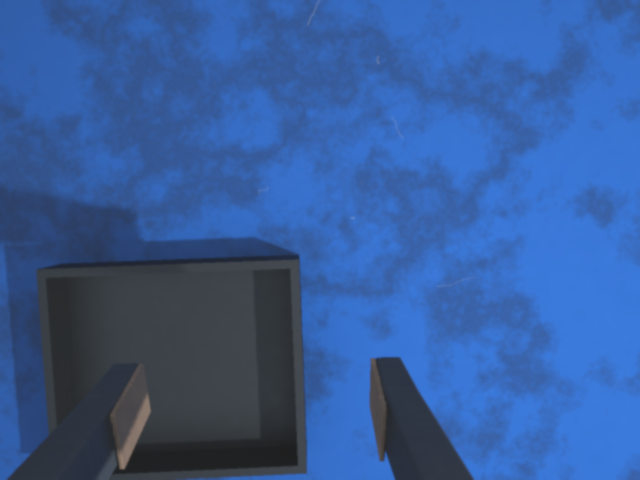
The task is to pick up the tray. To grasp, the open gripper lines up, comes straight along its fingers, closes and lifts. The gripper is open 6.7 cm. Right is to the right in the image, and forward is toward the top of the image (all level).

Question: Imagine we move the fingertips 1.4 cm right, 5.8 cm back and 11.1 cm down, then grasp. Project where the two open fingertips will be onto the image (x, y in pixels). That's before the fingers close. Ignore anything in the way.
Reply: [244, 417] and [369, 414]

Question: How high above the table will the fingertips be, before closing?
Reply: -0.7 cm

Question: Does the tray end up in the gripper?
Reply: No.
